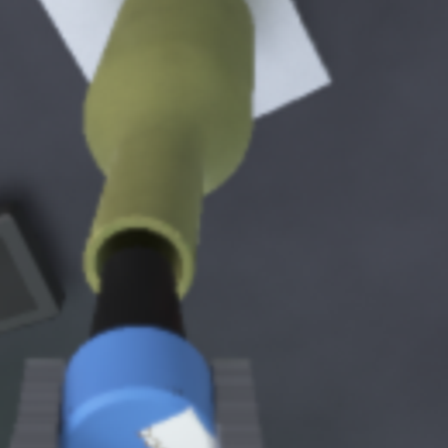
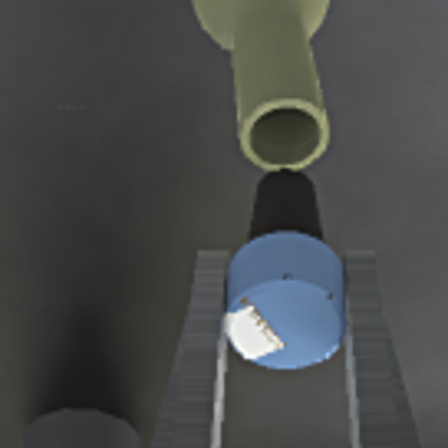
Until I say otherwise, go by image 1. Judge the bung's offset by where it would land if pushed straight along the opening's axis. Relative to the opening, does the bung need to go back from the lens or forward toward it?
Back from the lens, 4.8 mm.
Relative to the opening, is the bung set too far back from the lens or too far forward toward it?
Too far forward toward the lens, 4.8 mm.
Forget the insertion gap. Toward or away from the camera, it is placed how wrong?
Too much toward the camera
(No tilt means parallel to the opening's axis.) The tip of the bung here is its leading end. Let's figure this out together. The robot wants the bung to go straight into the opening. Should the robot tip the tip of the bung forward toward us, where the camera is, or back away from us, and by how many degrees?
Back away from us, 4 degrees.
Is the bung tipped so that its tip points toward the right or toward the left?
Its tip points toward the left.
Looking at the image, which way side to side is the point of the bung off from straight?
Left
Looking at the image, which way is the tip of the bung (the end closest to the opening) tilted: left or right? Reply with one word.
left
